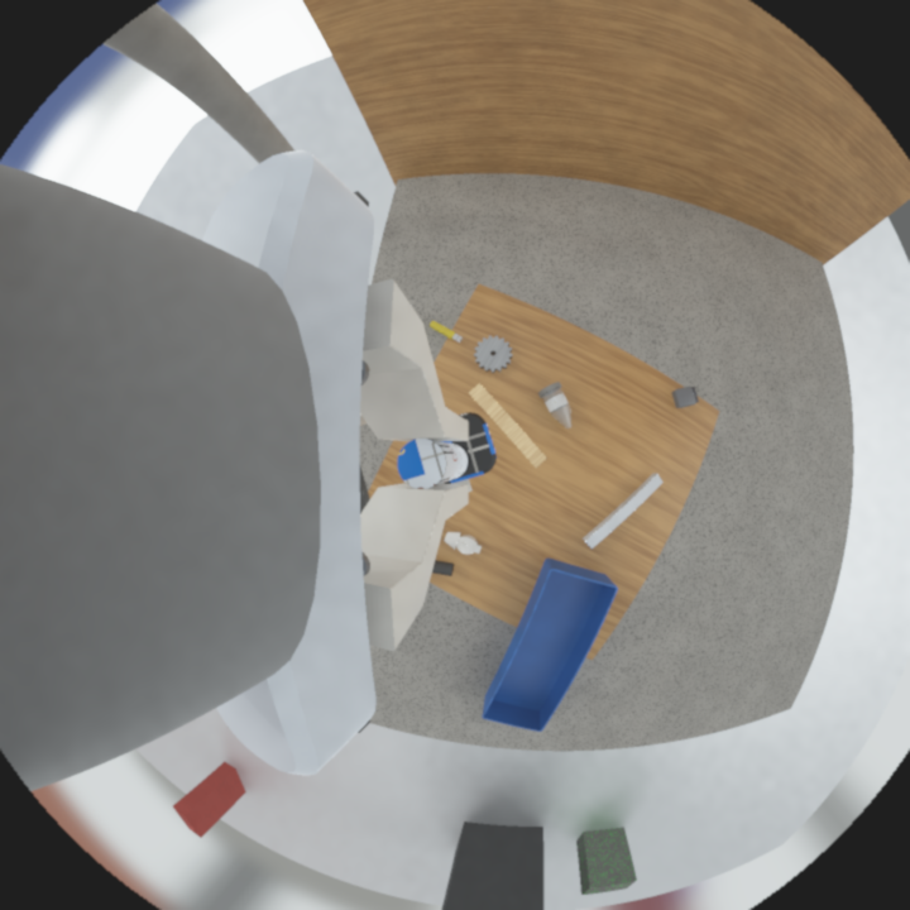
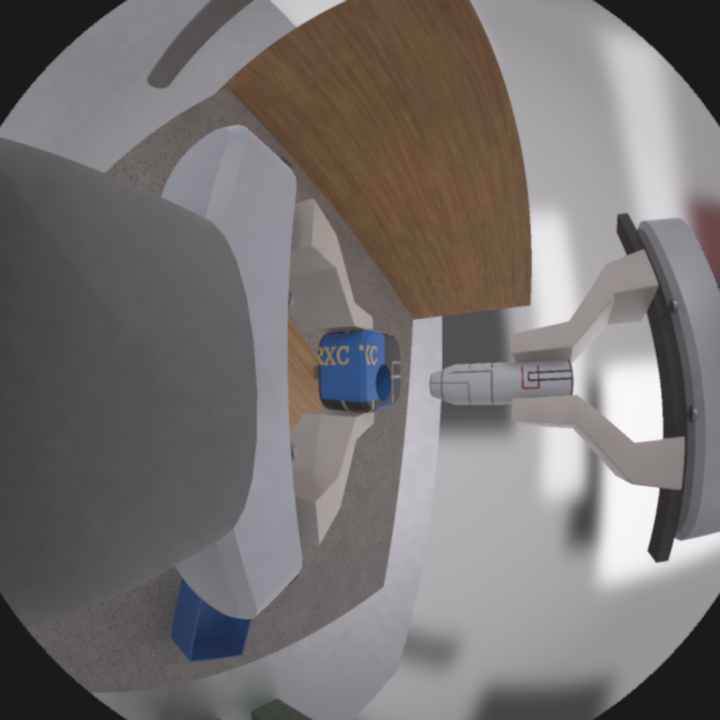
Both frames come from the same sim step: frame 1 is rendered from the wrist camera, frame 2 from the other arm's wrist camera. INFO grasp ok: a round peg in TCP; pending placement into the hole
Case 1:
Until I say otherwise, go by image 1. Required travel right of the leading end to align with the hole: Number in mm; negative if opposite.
-2.2
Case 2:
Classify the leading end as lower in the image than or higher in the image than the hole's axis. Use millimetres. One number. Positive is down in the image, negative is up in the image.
0.1
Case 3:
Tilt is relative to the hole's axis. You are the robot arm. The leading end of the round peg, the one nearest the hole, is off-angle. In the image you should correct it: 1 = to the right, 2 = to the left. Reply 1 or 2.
2
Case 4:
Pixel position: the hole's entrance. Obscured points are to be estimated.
x=455, y=459
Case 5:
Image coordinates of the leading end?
x=453, y=461
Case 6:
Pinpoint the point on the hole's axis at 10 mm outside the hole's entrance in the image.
x=452, y=460
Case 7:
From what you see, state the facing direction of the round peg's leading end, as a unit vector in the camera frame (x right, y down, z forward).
[0.18, 0.00, 0.98]
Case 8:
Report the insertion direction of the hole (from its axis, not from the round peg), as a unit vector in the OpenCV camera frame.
[0.14, -0.01, 0.99]
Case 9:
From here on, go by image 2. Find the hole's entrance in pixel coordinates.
x=384, y=382
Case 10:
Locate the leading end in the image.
x=433, y=384
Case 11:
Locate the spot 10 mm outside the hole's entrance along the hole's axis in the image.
x=406, y=383
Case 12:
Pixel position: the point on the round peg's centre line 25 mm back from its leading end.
x=496, y=383
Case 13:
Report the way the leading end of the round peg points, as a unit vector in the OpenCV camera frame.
[-0.85, 0.05, 0.53]
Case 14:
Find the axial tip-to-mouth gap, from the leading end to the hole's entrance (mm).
20.4
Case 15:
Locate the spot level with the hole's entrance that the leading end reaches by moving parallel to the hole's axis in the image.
x=386, y=384
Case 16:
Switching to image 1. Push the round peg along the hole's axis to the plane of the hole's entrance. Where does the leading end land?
x=459, y=459
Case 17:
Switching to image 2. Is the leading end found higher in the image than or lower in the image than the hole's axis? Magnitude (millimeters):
0.5 mm lower
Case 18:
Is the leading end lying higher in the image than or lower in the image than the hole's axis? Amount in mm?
0.5 mm lower
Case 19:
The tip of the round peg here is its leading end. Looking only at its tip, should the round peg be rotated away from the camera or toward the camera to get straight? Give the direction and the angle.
Toward the camera, 2.1°
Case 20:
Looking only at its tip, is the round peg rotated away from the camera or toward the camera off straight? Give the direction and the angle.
Away from the camera, 2.1°
